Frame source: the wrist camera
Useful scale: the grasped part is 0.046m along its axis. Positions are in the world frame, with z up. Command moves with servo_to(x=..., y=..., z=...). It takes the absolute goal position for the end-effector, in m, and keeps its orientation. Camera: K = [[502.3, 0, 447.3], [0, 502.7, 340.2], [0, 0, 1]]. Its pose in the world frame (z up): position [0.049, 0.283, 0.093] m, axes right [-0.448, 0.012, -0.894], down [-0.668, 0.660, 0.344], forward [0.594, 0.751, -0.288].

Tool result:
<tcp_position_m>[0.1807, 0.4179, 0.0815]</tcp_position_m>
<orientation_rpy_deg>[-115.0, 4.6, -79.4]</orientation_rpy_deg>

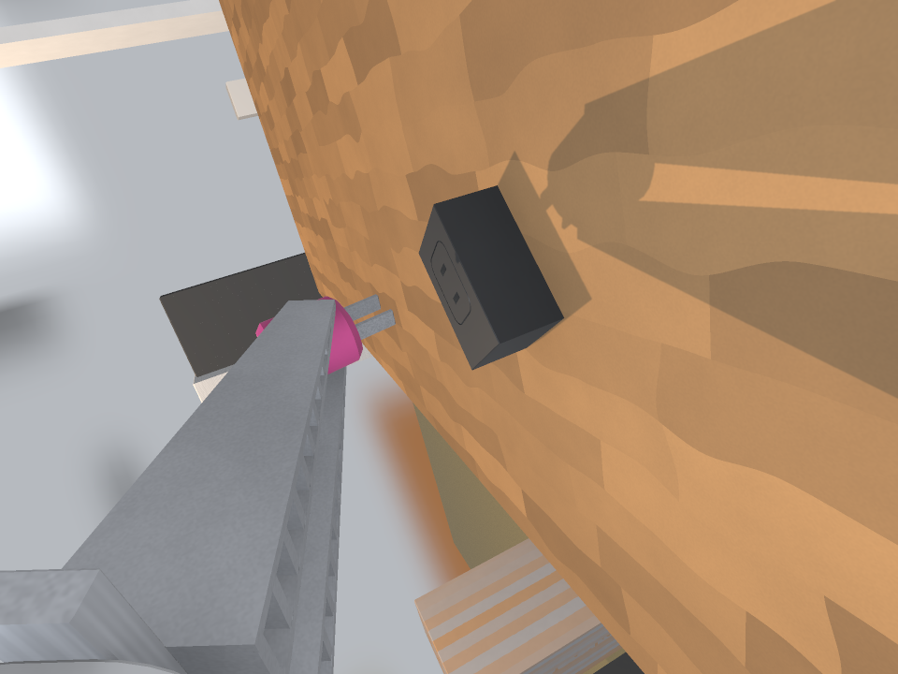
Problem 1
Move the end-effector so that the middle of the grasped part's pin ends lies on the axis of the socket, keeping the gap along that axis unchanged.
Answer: servo_to(x=0.1821, y=0.4180, z=0.0815)
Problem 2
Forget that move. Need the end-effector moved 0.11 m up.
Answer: servo_to(x=0.1807, y=0.4179, z=0.1915)
